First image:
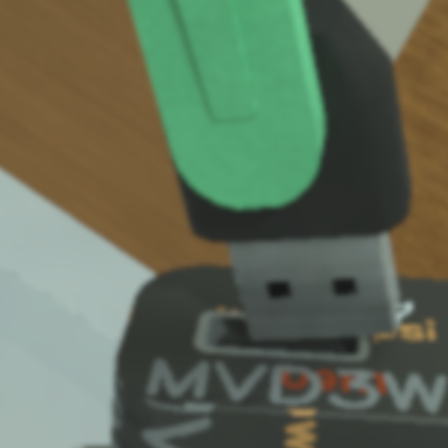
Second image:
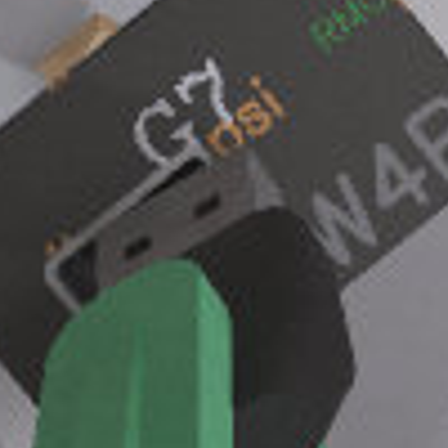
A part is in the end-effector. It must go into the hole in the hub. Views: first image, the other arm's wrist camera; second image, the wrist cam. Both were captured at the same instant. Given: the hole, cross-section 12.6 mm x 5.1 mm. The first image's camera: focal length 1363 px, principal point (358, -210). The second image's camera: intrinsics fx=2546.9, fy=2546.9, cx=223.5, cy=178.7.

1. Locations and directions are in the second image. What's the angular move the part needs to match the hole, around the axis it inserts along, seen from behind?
5.6 degrees counterclockwise
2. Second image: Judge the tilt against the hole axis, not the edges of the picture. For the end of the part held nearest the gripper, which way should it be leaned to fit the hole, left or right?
left
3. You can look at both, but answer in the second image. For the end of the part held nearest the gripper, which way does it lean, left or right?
right
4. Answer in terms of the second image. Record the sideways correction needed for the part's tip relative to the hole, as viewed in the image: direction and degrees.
Right, 2.8°
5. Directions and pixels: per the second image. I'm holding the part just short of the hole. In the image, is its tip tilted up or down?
Up
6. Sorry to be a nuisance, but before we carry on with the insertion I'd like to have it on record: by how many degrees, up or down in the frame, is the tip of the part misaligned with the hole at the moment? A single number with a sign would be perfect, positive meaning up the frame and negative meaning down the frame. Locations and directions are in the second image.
+23.0°
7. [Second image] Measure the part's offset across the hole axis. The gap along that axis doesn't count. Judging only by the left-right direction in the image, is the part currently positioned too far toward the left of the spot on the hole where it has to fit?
No
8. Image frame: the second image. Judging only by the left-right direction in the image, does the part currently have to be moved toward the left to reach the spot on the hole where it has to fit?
Yes
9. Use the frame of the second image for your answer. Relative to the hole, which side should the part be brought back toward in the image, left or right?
Left
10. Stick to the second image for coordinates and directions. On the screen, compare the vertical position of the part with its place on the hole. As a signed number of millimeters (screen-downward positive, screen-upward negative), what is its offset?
-2 mm
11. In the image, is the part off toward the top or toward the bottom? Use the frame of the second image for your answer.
Top
